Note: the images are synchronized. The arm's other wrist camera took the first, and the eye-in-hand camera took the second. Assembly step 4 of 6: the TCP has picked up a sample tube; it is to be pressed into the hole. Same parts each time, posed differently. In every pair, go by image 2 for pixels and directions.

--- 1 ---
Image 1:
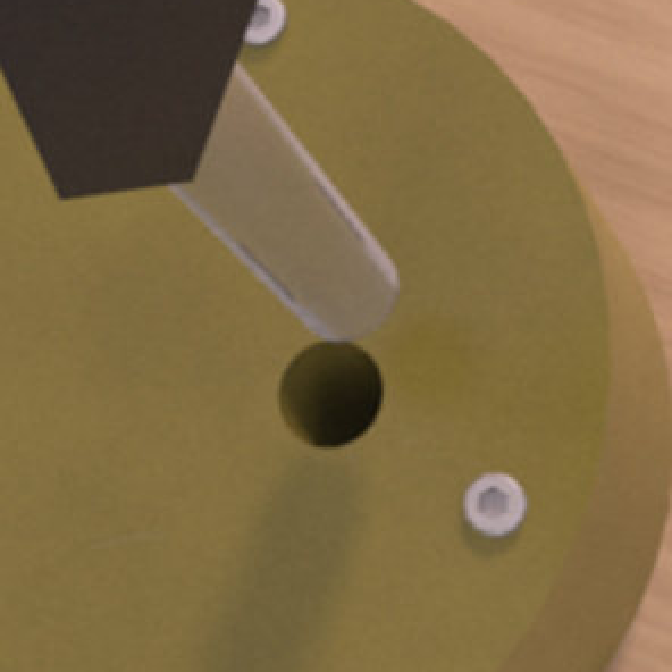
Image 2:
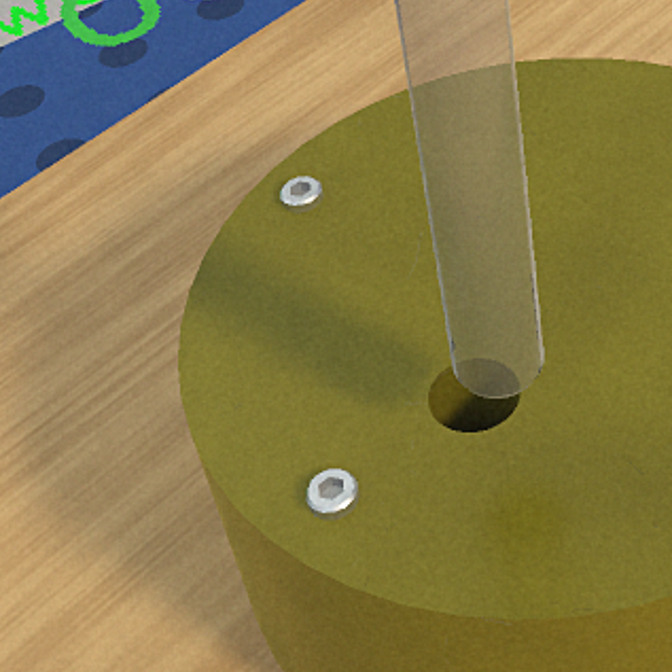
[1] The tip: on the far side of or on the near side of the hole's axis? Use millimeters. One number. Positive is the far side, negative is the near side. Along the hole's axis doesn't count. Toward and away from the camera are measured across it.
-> -7.9
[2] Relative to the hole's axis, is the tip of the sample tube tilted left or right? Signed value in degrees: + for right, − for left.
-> -1

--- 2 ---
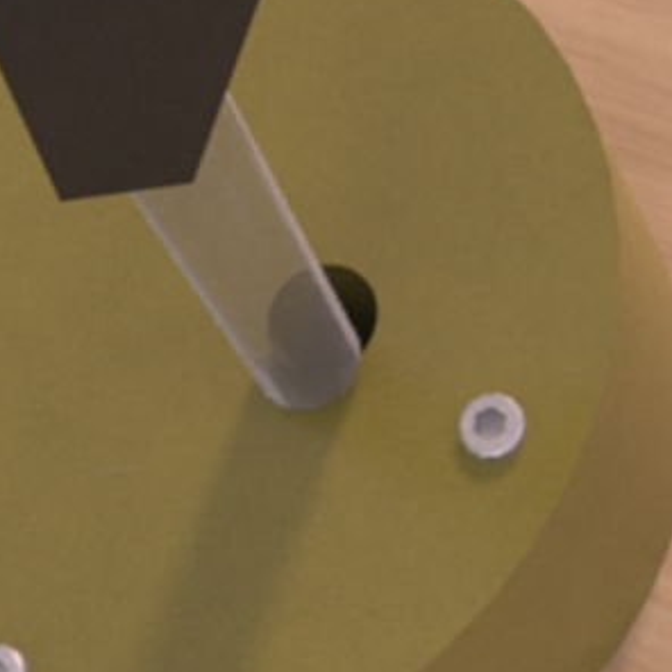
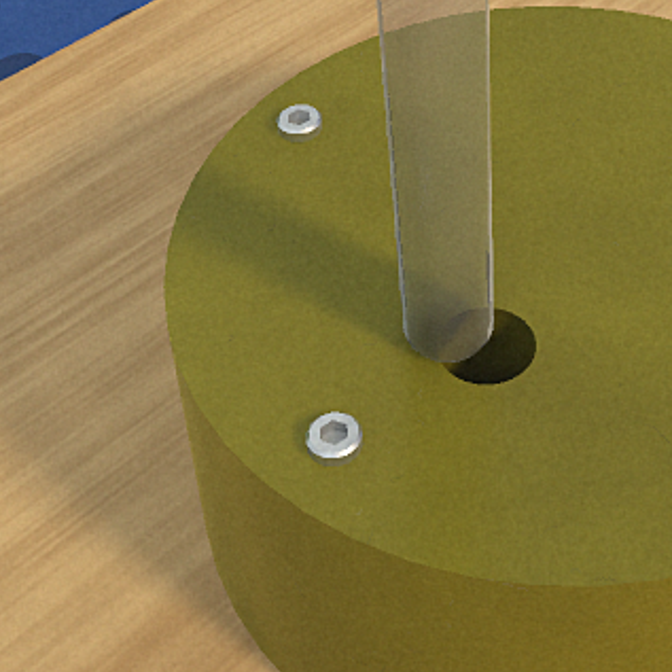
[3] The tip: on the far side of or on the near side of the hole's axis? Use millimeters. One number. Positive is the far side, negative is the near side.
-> 2.0
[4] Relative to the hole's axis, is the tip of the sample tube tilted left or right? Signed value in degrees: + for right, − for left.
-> 0

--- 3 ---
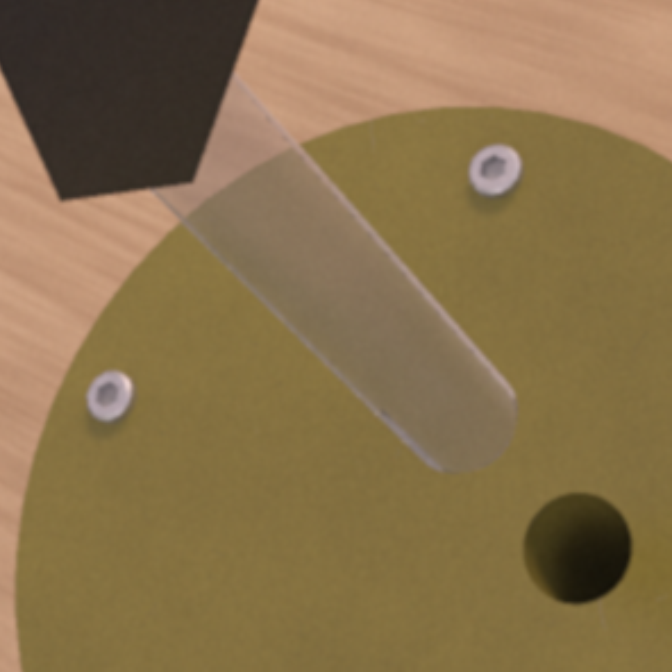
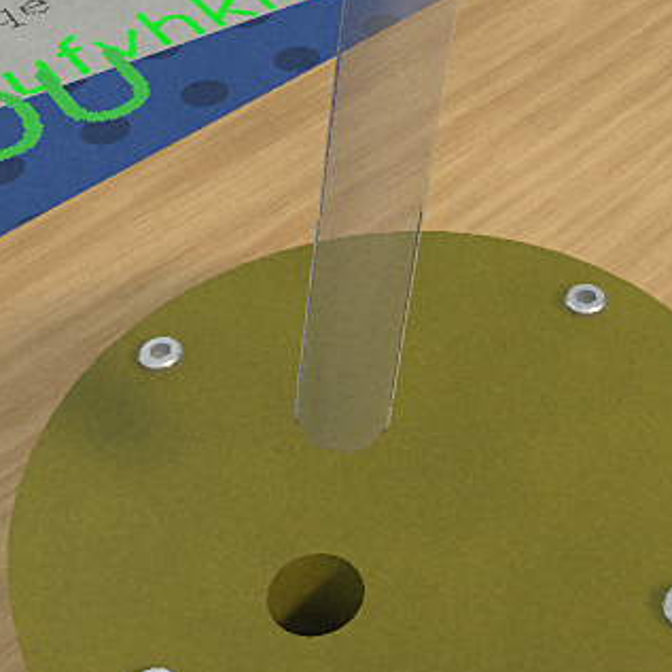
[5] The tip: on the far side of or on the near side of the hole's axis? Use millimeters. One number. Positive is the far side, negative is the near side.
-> -0.8
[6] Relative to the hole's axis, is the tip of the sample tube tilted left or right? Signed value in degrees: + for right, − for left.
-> -9

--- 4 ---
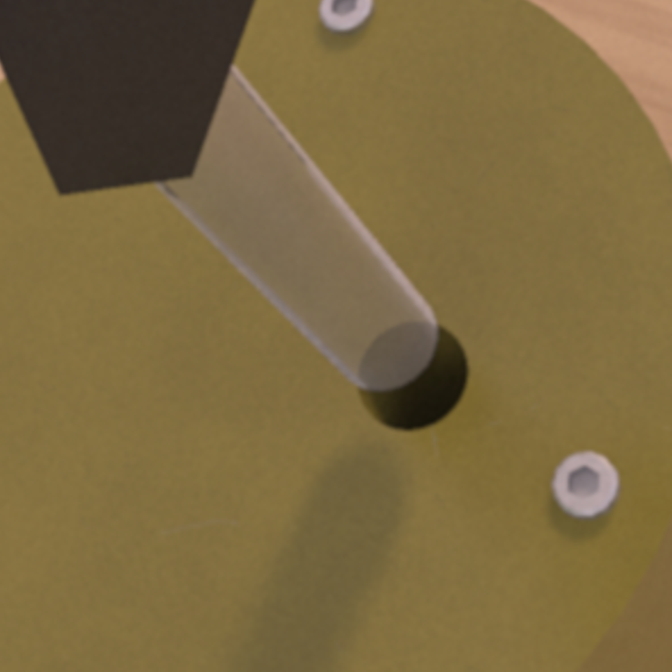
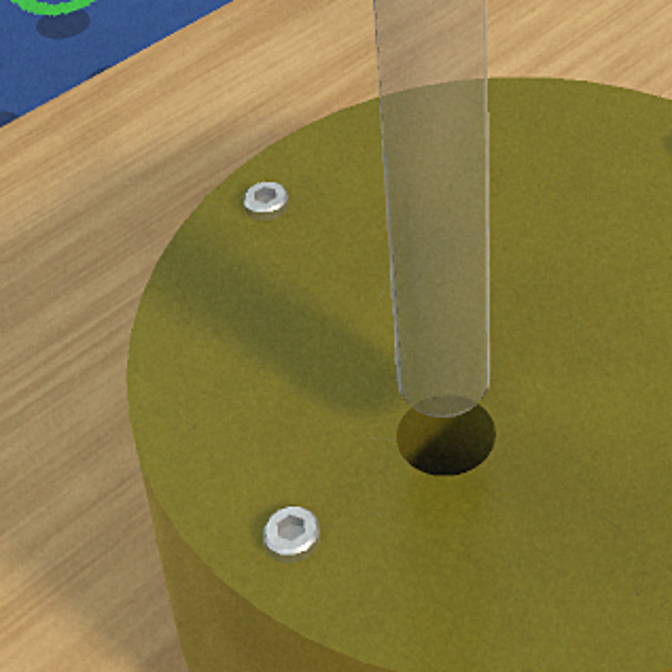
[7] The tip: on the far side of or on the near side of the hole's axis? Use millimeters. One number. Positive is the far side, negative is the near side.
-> -0.4
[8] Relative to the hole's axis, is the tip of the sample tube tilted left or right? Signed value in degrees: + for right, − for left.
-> 0

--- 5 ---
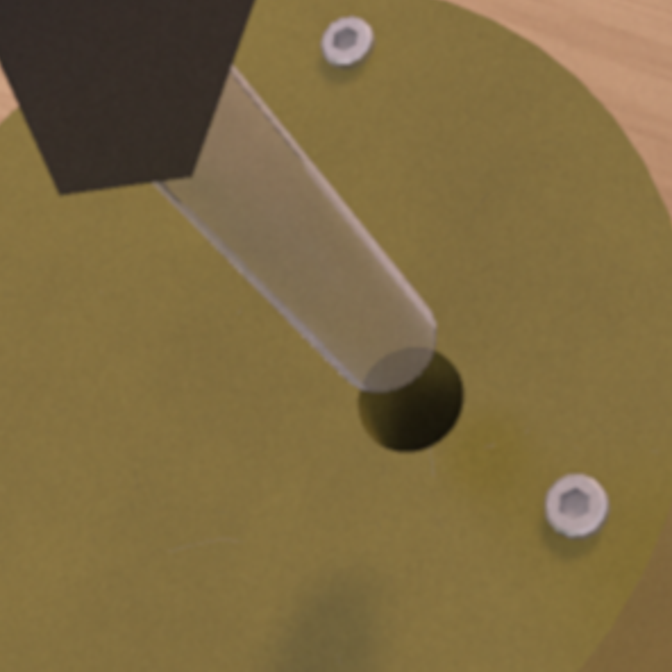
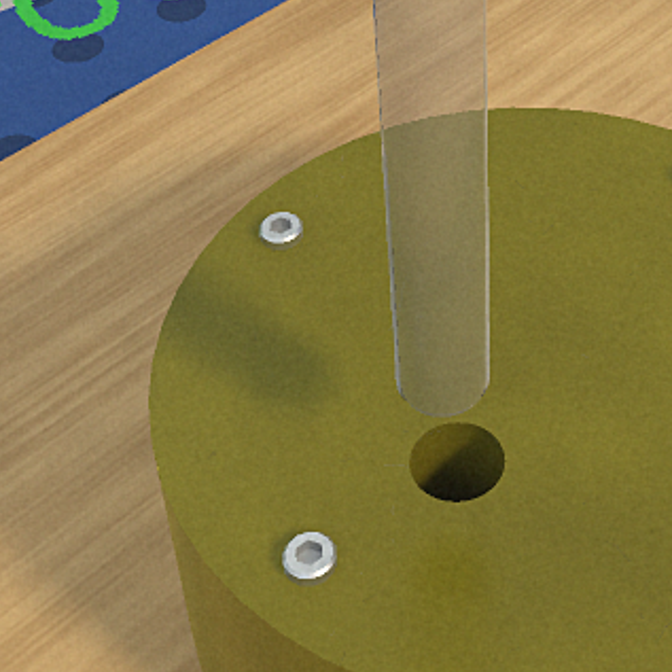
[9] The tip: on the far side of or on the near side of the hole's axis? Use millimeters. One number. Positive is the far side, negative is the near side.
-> -2.6
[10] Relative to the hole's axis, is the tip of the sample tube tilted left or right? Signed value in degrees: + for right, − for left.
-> 0
